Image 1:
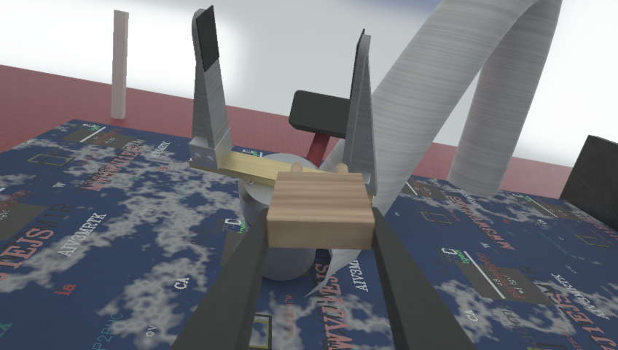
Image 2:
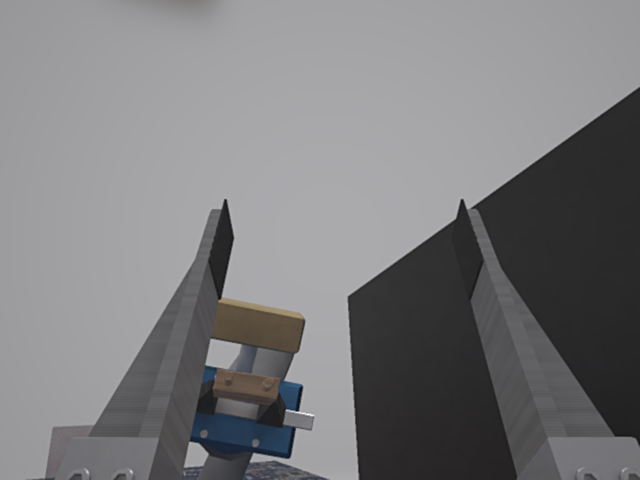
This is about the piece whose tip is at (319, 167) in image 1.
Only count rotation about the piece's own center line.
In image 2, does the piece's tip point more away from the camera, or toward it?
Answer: Toward
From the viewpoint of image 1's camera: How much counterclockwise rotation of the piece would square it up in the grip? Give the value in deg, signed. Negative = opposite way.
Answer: +2
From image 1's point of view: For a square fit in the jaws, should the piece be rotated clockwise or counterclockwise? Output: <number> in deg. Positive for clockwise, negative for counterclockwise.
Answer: -2
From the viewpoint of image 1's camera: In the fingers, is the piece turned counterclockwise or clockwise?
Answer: Clockwise
